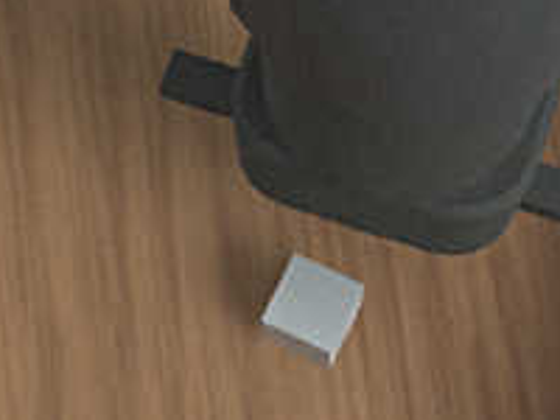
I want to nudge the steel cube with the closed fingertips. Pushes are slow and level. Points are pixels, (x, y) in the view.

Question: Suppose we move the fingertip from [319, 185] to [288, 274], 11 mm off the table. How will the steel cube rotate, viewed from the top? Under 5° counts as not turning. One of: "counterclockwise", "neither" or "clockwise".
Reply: counterclockwise
